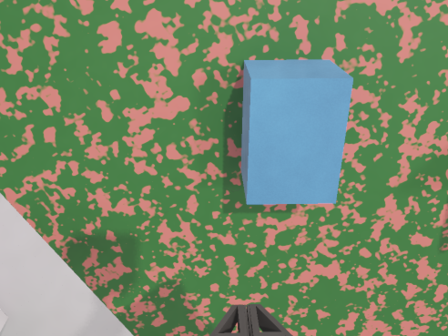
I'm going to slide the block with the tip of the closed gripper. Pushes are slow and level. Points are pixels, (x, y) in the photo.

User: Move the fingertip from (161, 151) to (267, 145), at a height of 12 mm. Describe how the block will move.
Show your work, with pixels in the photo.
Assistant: In the photo, it goes mostly right.
The center of mass is at (289, 130). Projected to the push's height, it's at (286, 125).
The push's line passes below the center of mass.
Pushing right, below the center of mass, turns it counterclockwise.
Answer: It slides, and turns counterclockwise by about 25° (seen from above).
